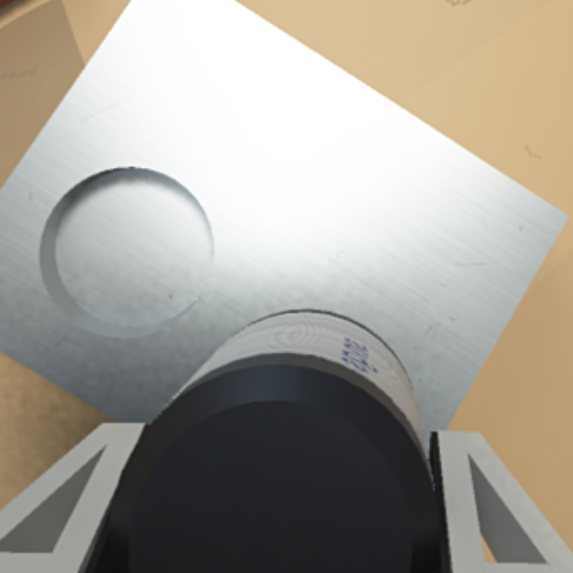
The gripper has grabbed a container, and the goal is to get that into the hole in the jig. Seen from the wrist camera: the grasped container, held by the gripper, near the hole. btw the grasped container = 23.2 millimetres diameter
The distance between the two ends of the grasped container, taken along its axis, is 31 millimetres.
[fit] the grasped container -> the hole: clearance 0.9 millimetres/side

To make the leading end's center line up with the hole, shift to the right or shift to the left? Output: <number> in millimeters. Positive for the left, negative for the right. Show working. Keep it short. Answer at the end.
Leading end at [305, 419], hole at [127, 251]
Gap along the axis ≈ 39.5 mm
Pushed straight in, it lands at [296, 344]
Its miss has a component of 170.2 px to the right
Scale that way ≈ 6.87 px/mm
Offset = 170.2 / 6.87 = 24.8 mm
Answer: +24.8
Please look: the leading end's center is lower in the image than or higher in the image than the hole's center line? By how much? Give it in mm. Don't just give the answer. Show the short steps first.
Leading end at [305, 419], hole at [127, 251]
Gap along the axis ≈ 39.5 mm
Pushed straight in, it lands at [296, 344]
Its miss has a component of 96.7 px toward the bottom of the picture
Scale that way ≈ 6.84 px/mm
Offset = 96.7 / 6.84 = 14.1 mm
Answer: lower, 14.1 mm
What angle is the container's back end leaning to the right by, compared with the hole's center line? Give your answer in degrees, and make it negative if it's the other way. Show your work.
Leading end at [305, 419]
30 mm back along its center line: [272, 542]
If it were straight, that would be at [321, 543]
The difference has a component of 49.6 px to the left
At about 14.68 px/mm, that's 49.6 / 14.68 = 3.4 mm
Its back end leans asin(3.4 / 30) = 7° that way, so its leading end points to the right
Answer: -7
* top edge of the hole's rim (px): [130, 166]
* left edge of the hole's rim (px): [39, 252]
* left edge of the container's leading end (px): [213, 420]
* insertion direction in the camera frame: [-0.14, 0.08, 0.99]
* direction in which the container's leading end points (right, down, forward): [-0.03, 0.09, 1.00]
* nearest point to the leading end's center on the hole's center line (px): [60, 285]
